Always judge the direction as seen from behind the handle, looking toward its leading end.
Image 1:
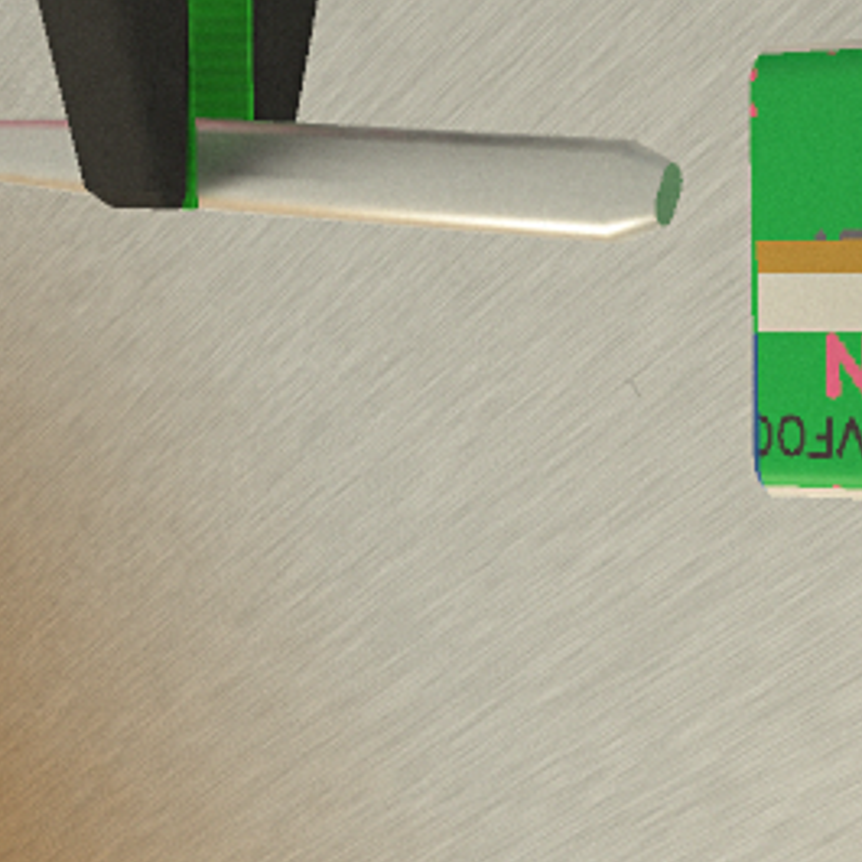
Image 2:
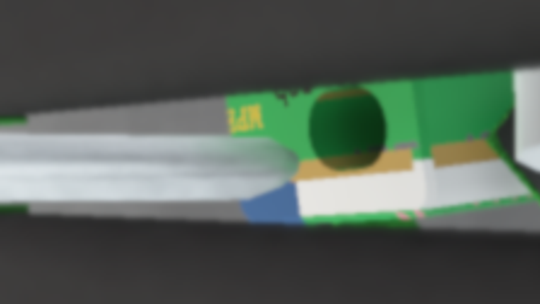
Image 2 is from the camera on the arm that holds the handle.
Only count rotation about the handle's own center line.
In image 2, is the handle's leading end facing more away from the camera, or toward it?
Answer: away
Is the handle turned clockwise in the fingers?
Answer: no
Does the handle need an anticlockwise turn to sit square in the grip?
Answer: no
